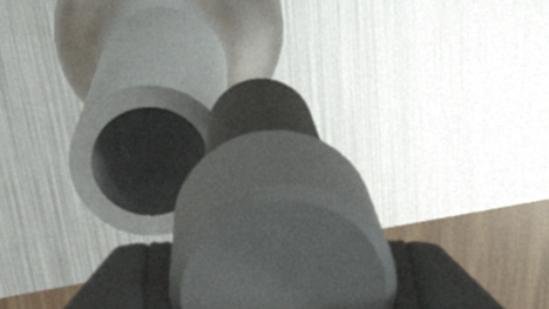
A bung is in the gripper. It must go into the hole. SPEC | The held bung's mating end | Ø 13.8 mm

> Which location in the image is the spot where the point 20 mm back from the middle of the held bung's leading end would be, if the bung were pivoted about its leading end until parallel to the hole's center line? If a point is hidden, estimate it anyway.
[270, 201]

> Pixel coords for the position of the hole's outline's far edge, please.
[150, 215]

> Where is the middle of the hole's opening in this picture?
[149, 162]

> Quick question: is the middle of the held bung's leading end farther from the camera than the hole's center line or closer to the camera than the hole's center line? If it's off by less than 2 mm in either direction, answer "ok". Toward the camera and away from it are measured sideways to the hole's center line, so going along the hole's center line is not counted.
closer

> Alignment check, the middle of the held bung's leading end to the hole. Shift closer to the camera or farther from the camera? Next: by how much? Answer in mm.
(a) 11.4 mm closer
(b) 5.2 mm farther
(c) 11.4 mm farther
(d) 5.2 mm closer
b

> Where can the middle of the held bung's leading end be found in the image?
[260, 128]

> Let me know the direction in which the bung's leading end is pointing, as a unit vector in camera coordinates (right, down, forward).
[-0.03, -0.26, 0.96]
